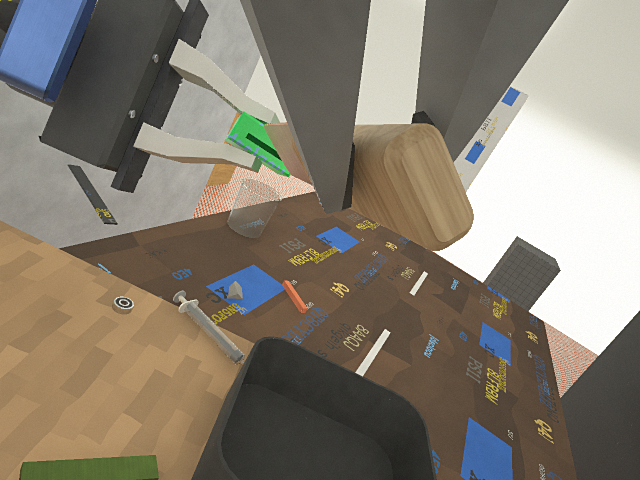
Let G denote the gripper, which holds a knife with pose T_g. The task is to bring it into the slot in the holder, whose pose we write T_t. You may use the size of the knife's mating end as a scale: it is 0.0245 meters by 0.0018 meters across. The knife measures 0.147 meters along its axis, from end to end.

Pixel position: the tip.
[276, 149]
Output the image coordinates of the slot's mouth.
[266, 147]
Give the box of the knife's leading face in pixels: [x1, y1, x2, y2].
[265, 130, 287, 166]
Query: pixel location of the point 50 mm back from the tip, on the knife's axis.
[300, 155]
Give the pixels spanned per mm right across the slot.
1.7
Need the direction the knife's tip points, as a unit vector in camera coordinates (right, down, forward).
[-0.26, -0.23, 0.94]
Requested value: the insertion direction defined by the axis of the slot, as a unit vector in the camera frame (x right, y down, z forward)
[-0.24, -0.18, 0.95]
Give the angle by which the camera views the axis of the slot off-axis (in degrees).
7 deg
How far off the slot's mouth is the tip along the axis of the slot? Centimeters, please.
Hard to tell from nearly end-on: roughly 4.40 to 7.20 cm. A side view would settle it.
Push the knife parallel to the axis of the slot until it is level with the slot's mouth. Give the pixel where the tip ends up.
[261, 149]
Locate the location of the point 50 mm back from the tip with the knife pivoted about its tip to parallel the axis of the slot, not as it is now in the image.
[297, 148]
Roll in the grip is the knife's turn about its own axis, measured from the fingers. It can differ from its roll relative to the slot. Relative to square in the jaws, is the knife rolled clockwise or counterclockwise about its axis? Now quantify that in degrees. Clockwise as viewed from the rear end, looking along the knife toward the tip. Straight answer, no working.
Counterclockwise, 16 deg
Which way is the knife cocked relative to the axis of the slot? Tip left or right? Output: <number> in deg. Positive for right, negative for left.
-1
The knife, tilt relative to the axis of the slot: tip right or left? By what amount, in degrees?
Left, 1 deg
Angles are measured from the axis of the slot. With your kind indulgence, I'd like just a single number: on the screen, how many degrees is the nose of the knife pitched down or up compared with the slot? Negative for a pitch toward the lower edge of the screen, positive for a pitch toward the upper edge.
+3°
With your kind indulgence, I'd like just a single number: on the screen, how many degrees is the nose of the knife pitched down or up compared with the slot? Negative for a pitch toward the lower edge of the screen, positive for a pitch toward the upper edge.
+3°
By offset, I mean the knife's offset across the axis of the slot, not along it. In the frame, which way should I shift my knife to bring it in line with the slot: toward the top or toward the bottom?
top
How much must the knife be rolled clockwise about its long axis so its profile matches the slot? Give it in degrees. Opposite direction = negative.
-28
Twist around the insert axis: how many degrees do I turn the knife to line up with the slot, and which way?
28°, counterclockwise
